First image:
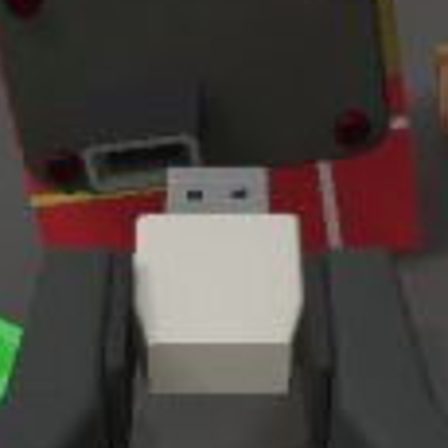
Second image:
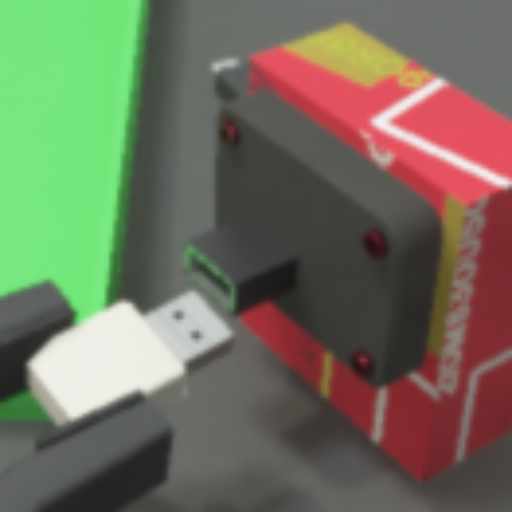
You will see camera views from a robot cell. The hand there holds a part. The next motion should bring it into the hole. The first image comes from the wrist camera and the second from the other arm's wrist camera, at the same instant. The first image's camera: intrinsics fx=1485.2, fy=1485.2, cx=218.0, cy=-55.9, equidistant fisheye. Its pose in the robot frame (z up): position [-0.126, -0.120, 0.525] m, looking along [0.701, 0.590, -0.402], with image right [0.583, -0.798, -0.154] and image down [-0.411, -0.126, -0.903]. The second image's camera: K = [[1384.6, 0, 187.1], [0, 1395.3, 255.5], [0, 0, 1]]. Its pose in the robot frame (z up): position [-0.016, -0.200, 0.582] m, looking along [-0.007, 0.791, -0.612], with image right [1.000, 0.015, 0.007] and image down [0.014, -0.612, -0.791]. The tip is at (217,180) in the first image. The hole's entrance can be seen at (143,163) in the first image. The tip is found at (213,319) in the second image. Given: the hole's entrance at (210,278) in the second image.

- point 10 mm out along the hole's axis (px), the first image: (139,207)
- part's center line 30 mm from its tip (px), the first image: (218,353)
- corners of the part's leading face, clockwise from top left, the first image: (167,165), (266,165), (266,194), (168,194)
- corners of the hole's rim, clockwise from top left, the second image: (189,250), (231,286), (230,308), (189,271)
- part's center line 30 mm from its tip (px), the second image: (65,399)
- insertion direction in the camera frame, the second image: [0.82, -0.35, 0.46]
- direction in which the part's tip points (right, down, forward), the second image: [0.82, -0.41, 0.40]
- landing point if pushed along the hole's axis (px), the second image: (241,306)
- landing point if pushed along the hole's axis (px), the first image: (217,153)
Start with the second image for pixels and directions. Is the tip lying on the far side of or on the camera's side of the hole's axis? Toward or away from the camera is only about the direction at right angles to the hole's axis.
camera's side
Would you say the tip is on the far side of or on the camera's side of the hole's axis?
camera's side
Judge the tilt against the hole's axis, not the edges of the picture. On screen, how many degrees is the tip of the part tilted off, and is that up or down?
3°, up
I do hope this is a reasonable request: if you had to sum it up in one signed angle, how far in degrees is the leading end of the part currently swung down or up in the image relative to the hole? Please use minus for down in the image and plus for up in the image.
+3°
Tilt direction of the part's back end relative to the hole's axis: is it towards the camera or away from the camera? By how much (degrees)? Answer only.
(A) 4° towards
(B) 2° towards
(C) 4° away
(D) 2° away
C
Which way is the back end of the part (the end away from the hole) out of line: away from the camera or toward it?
Away from the camera
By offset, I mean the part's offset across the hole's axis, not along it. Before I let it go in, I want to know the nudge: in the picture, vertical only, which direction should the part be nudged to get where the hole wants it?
Up
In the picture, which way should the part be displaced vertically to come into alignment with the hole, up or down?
Up
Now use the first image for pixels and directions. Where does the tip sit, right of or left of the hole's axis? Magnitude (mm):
right, 9.3 mm
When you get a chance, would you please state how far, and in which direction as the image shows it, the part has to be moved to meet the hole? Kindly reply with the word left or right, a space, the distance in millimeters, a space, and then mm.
left 9.3 mm
